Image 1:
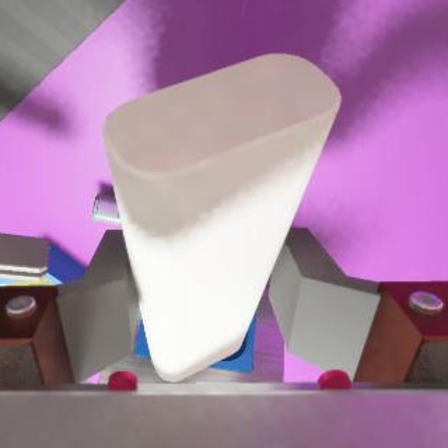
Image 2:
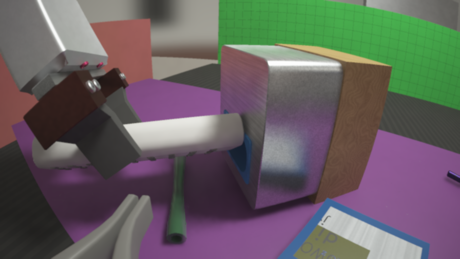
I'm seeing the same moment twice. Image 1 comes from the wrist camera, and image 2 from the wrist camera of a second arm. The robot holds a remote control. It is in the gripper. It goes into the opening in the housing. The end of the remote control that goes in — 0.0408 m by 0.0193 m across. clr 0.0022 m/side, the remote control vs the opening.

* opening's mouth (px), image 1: (196, 331)
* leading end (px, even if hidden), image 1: (197, 347)
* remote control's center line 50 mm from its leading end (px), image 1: (202, 298)
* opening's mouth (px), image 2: (234, 143)
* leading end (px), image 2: (233, 132)
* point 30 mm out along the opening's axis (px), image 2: (188, 149)
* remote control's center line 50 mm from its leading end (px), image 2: (154, 142)
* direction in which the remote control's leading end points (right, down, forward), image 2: [0.95, -0.11, 0.28]
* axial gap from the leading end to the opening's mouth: 0.2 mm
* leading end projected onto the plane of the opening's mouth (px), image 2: (233, 132)
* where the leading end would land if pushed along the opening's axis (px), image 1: (197, 347)
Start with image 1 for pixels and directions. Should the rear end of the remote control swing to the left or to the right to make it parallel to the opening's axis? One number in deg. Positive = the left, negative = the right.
0
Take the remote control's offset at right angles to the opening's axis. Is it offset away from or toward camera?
Toward
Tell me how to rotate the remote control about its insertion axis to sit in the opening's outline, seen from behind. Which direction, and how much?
Clockwise, 36 degrees
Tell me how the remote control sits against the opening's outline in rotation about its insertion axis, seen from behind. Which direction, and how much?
Counterclockwise, 36 degrees
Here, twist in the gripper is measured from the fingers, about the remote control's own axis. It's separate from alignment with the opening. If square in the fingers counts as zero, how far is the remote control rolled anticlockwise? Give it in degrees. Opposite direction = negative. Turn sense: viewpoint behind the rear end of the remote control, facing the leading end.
26
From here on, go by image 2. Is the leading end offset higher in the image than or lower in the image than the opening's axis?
higher
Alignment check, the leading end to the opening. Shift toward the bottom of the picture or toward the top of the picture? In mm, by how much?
down, 7.1 mm
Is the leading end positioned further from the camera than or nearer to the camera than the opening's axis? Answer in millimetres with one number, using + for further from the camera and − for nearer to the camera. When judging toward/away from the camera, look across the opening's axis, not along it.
-2.7
